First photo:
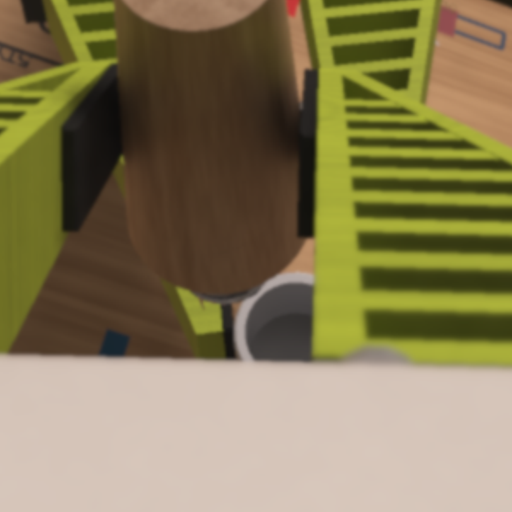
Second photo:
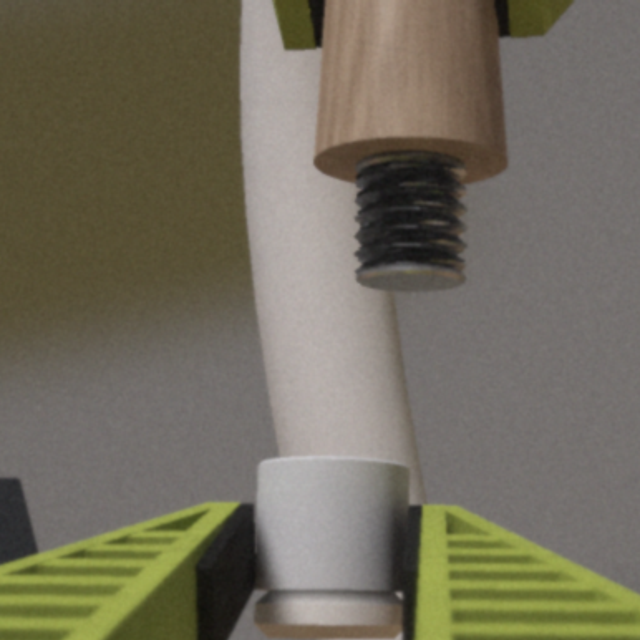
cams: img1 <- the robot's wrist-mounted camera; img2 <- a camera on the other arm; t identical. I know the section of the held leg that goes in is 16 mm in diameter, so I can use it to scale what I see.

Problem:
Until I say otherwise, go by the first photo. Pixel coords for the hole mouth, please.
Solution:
[295, 330]
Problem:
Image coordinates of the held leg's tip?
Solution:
[225, 259]
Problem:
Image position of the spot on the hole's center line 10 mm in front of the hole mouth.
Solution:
[295, 311]
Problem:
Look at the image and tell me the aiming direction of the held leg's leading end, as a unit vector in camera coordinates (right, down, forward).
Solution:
[-0.02, 0.59, 0.81]
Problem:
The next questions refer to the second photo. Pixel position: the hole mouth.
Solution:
[334, 465]
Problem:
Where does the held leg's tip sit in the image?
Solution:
[410, 283]
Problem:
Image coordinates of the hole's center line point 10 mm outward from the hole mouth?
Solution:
[335, 395]
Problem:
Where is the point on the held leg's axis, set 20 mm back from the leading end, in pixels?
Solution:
[411, 139]
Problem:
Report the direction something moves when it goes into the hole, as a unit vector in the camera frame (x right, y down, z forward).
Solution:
[-0.01, 0.99, -0.11]
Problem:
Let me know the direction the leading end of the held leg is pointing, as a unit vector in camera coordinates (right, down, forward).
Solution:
[0.00, 1.00, -0.02]
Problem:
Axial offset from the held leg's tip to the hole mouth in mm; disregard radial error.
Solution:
25.1 mm
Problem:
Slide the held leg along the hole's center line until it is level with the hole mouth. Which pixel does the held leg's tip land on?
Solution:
[408, 462]
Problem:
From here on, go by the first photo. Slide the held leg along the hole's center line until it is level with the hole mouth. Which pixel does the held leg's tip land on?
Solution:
[232, 312]
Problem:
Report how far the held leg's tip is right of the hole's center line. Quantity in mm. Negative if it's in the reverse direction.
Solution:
-10.6
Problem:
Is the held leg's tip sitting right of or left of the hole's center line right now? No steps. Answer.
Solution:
left
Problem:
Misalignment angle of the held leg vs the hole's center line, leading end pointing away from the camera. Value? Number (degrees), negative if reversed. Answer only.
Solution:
-5
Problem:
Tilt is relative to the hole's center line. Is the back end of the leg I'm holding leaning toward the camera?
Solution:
No.
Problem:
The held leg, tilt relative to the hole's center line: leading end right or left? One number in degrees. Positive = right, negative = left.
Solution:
0
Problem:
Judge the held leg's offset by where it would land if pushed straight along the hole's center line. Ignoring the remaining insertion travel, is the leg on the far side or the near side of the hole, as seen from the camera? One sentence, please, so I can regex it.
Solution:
It is on the far side.
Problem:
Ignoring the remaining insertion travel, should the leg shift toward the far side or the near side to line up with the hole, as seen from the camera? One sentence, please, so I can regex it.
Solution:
It should shift toward the near side.
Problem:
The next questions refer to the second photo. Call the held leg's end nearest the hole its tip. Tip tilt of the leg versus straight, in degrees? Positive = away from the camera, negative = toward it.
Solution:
+5°
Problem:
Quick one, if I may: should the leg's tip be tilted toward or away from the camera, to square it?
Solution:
Toward
